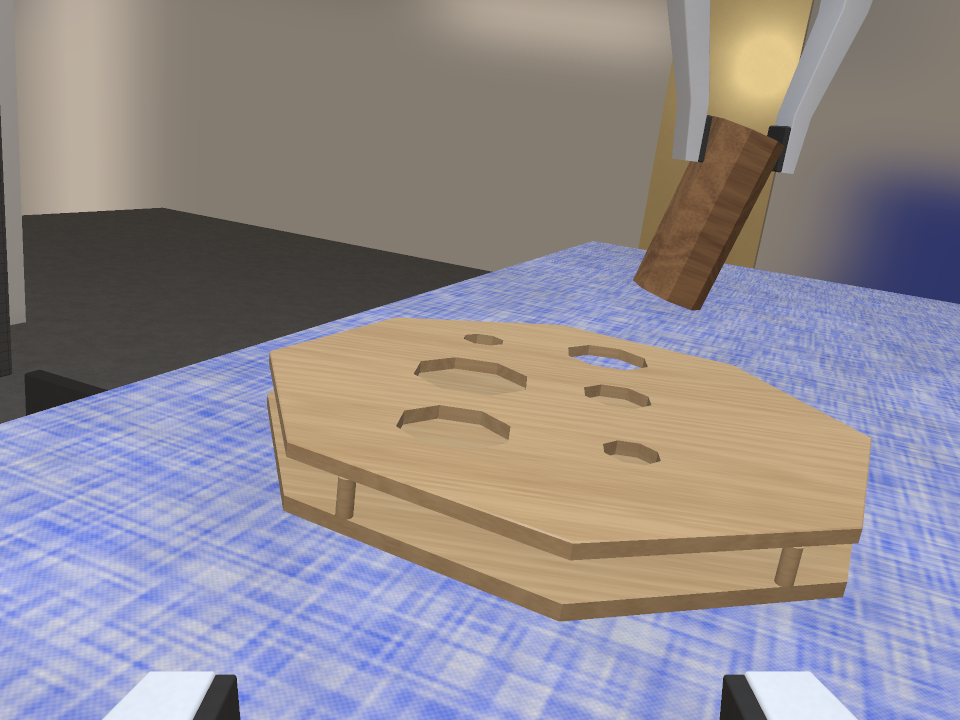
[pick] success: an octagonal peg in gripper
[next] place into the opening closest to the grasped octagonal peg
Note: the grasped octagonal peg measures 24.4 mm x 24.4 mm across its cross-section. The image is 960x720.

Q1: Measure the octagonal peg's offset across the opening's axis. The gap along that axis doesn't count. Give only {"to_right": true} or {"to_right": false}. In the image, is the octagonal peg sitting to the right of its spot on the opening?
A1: {"to_right": true}
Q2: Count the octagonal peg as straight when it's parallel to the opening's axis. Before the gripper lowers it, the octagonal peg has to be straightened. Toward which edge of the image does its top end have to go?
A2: Left
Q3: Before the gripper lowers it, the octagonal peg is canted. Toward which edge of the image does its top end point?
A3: Right
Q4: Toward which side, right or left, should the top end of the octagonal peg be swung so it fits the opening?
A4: left
